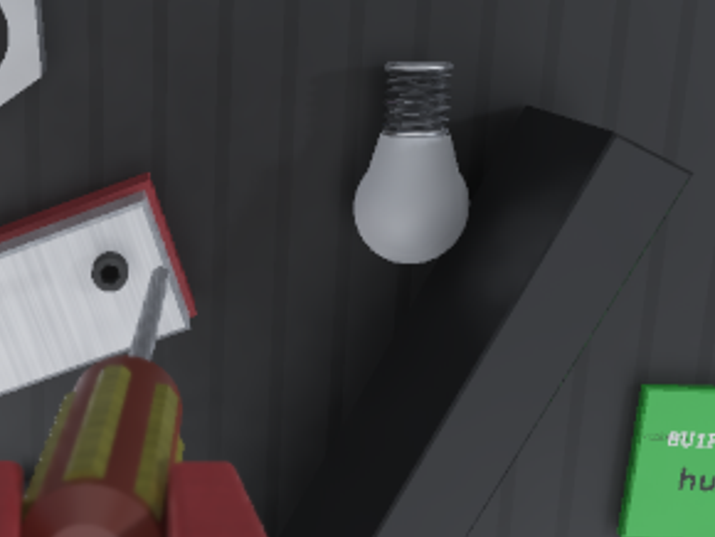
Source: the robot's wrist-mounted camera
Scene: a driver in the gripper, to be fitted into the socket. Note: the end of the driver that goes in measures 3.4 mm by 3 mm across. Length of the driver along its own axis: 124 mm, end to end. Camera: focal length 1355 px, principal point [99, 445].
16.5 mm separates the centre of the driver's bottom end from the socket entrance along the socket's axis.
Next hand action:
Tilt the driver's back end 4° right, pivoting on its tip. Roll it 21° counterclockwise, as seen from its back end. Shift the driver 9.7 mm left and 3.5 mm toward the bottom of the picture. Then slide it straight in.
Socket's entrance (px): [109, 274]
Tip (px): [160, 274]
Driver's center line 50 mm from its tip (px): [141, 351]
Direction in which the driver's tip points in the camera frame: [0.10, -0.35, 0.93]
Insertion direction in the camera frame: [0.03, -0.32, 0.95]
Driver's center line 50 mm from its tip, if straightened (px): [165, 341]
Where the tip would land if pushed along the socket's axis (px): [159, 257]
